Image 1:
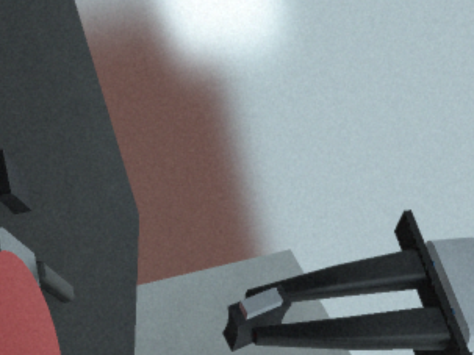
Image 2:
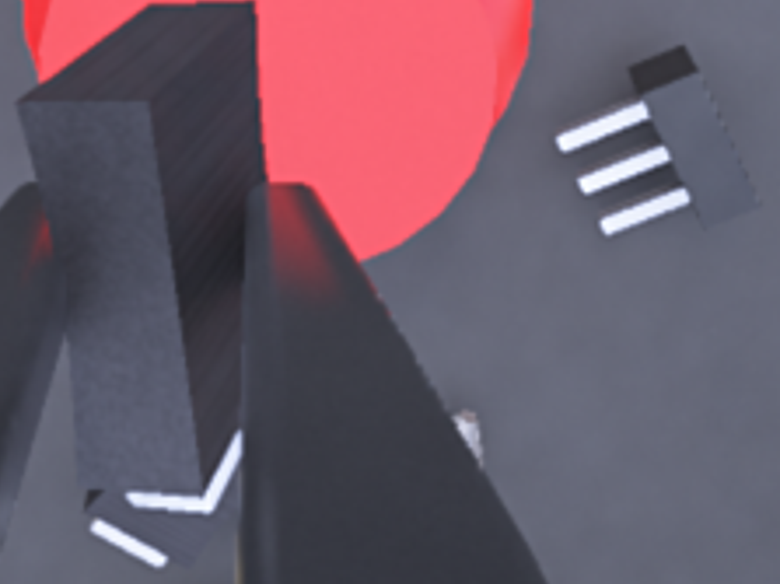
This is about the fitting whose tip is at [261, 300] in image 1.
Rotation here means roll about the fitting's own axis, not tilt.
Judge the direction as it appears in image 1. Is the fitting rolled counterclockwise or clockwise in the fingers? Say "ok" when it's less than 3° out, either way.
counterclockwise
